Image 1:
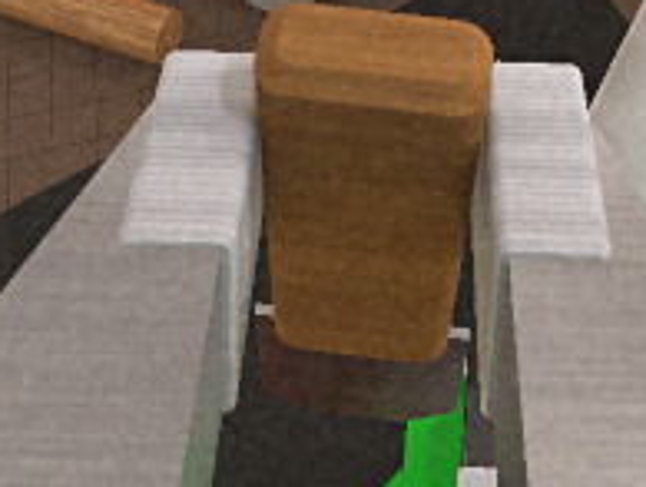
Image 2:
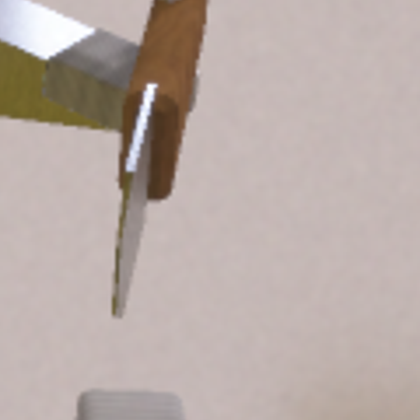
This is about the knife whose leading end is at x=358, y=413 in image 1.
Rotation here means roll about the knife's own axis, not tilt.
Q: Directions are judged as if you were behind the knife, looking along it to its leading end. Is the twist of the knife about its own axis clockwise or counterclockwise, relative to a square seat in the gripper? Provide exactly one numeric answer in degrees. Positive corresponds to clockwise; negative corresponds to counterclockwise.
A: 5
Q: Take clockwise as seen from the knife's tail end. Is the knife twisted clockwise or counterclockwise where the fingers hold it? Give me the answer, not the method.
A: Clockwise
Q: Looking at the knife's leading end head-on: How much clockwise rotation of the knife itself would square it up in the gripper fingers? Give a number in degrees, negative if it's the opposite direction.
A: 5
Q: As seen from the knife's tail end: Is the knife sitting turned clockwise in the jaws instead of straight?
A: Yes
